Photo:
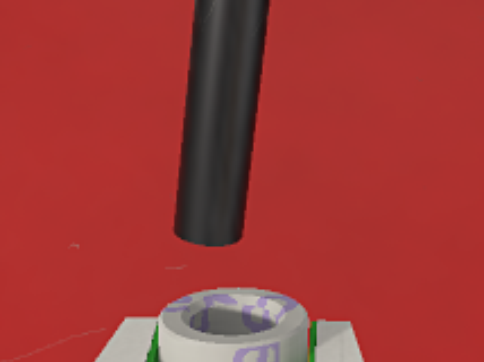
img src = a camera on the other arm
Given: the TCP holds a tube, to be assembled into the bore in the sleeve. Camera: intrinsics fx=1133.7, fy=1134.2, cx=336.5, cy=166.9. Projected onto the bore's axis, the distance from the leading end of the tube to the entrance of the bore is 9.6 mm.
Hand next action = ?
Swing the tube's tail end 6.5° left and 4.9° away from the camera, pivoting on its leading end. Move the tube 2.8 mm right and 1.7 mm towards the camera. Then slide it straight in.
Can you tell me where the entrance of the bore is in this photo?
(233, 314)
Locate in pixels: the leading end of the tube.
(208, 232)
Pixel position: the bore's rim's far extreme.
(232, 297)
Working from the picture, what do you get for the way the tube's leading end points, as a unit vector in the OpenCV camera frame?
[-0.13, 0.93, 0.33]
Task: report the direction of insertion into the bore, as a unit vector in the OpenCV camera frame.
[-0.01, 0.96, 0.27]
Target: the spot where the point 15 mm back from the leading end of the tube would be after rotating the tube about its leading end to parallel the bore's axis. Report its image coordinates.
(206, 105)
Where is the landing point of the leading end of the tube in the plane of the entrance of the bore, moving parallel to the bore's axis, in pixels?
(209, 309)
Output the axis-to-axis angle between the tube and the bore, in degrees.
8.1
